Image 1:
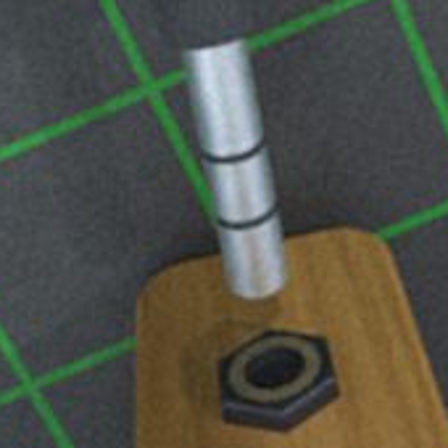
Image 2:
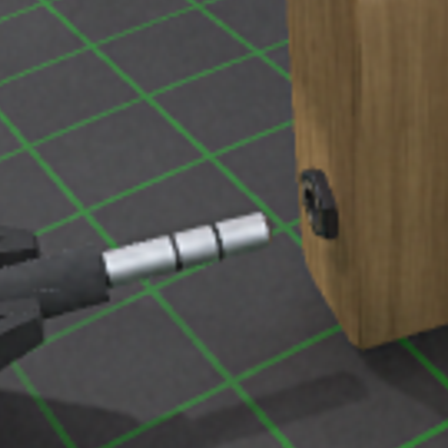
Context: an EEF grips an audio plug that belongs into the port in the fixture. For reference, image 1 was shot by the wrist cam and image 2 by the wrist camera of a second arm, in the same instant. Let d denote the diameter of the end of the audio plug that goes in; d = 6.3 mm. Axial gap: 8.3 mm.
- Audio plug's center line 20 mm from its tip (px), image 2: (157, 257)
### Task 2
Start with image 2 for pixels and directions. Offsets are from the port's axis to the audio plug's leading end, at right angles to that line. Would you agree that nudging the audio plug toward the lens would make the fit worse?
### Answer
No
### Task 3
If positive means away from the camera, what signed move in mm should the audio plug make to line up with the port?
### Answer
-1.9 mm
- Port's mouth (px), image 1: (274, 367)
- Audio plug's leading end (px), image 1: (259, 284)
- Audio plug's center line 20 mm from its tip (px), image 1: (227, 115)
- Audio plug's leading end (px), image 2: (268, 229)
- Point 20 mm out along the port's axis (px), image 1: (237, 201)
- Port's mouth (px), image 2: (312, 205)
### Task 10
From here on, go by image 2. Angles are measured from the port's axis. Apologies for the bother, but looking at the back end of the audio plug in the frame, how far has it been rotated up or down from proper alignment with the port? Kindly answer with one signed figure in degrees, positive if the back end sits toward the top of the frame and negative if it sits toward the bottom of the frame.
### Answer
+2.2°
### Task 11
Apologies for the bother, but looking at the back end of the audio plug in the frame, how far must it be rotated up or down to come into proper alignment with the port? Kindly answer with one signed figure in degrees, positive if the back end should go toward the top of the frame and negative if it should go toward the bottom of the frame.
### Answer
-2.2°
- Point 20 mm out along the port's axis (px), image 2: (203, 237)
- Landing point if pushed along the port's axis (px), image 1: (274, 350)
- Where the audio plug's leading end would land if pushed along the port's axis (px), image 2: (312, 216)
